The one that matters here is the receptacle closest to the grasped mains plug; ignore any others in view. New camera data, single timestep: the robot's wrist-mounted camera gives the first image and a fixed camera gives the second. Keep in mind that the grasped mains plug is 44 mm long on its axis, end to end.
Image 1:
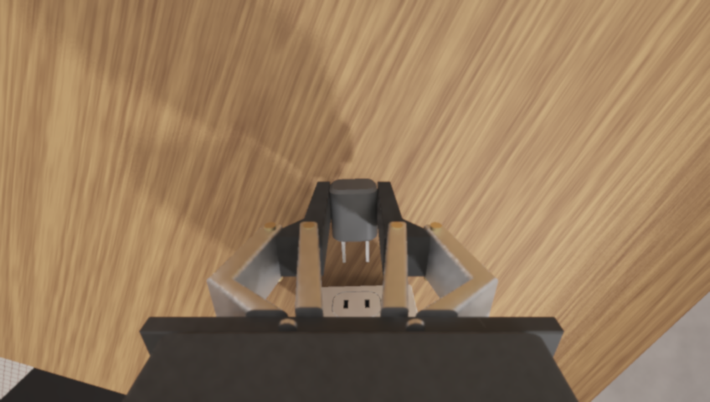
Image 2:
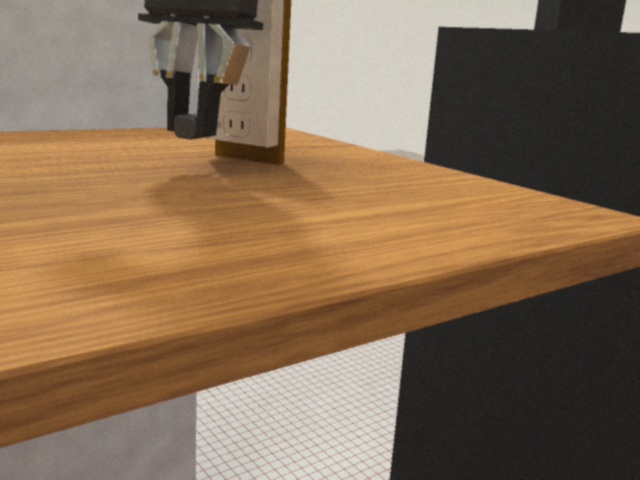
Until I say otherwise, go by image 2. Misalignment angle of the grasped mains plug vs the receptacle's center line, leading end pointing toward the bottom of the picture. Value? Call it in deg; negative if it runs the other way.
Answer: 0
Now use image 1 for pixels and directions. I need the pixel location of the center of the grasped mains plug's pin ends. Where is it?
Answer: (355, 259)
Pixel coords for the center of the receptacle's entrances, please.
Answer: (356, 303)
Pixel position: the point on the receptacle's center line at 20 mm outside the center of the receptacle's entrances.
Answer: (355, 275)
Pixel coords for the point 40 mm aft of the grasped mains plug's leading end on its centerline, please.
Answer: (353, 191)
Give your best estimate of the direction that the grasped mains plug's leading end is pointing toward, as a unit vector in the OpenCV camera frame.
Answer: [0.03, 0.92, 0.39]
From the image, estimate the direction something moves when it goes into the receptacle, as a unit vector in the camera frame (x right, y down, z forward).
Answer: [0.03, 0.92, 0.39]
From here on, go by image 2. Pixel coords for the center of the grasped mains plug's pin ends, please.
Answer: (215, 123)
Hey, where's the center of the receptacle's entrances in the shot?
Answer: (236, 124)
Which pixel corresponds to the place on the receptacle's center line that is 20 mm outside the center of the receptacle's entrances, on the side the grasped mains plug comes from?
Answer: (224, 126)
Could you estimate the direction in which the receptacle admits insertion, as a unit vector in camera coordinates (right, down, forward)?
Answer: [0.44, -0.23, 0.87]
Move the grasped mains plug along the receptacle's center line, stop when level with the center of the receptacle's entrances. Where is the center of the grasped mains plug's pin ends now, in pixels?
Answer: (235, 120)
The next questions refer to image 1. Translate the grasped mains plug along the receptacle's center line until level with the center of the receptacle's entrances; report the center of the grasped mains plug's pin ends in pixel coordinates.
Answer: (357, 307)
